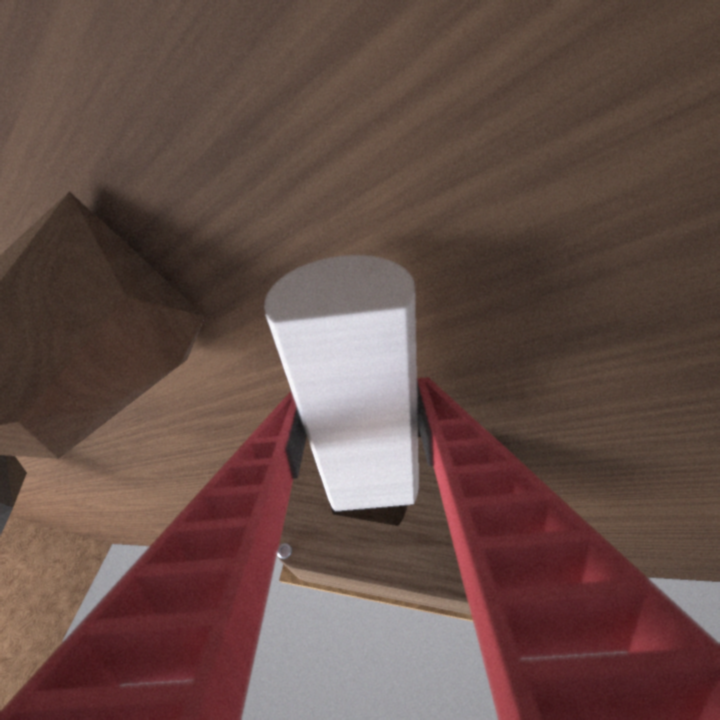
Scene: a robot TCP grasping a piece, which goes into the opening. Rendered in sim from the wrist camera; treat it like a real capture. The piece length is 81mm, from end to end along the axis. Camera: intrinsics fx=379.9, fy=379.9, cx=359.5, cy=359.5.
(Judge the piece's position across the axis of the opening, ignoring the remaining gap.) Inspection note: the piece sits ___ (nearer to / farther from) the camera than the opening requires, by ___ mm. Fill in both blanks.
Nearer to, 3 mm
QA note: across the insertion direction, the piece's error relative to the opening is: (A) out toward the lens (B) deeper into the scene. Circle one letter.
A
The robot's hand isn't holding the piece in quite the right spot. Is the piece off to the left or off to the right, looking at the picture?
It's off to the right.
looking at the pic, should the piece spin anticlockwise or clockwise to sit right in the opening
clockwise
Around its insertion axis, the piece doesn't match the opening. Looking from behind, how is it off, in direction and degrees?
Counter-clockwise by 13°
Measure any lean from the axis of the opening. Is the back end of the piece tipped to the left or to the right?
left
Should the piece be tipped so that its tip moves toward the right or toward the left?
Its tip should move toward the left.
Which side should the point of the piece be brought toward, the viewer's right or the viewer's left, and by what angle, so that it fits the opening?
The viewer's left, 7°
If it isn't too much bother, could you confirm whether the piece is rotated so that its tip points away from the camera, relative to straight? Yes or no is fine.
No
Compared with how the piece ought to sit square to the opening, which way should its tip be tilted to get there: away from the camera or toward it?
Away from the camera
